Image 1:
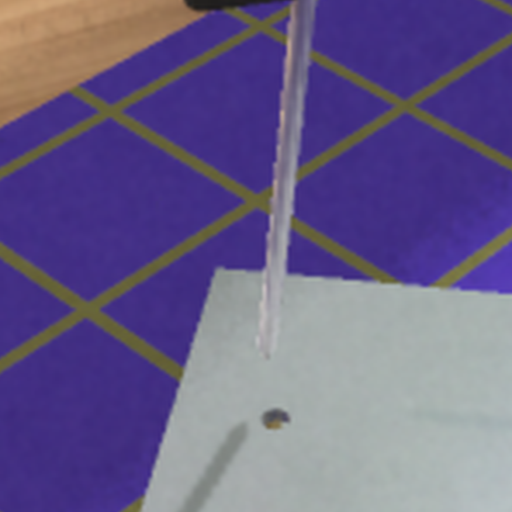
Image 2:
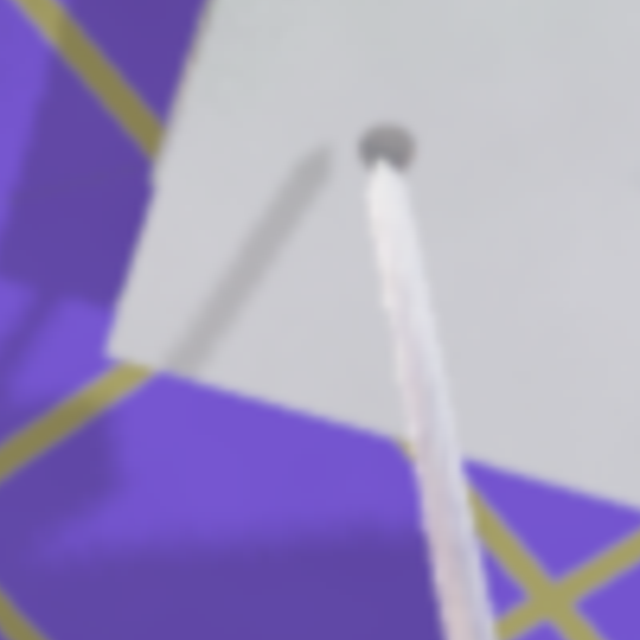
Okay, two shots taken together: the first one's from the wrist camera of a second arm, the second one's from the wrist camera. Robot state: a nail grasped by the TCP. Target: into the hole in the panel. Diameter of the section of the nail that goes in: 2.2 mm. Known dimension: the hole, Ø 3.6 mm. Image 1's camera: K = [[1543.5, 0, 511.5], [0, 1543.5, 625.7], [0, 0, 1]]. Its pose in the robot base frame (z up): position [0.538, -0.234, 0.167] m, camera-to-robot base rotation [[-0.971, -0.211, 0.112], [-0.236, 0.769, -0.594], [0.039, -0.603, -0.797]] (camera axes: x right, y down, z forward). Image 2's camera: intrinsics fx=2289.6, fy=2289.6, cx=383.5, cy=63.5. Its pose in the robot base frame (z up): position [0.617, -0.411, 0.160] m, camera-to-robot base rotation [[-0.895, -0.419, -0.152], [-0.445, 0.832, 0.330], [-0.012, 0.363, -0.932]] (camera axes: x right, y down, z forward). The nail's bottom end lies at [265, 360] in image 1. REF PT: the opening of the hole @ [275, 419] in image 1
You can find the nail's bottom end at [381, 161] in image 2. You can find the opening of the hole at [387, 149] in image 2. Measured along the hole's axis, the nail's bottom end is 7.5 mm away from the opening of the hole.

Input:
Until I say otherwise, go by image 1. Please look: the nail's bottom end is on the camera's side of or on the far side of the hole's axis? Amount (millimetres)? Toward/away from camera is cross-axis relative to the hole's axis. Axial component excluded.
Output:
2.5 mm to the far side
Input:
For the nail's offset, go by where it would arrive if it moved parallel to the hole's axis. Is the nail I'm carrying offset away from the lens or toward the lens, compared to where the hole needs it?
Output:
It's offset away from the lens.
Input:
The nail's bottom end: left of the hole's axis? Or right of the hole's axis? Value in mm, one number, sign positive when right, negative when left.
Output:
-0.4
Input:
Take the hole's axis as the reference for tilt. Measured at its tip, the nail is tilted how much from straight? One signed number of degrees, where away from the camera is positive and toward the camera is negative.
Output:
+12°
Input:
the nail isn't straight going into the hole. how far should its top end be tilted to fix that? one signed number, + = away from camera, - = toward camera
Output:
+12°
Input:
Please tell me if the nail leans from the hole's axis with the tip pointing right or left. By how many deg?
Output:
8 deg left
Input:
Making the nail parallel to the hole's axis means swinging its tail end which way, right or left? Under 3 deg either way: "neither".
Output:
Left
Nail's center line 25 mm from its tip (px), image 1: [280, 222]
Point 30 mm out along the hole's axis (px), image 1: [252, 222]
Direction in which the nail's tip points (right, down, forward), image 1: [-0.20, 0.44, 0.88]
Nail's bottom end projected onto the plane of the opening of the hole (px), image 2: [383, 112]
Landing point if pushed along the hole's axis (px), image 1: [270, 405]
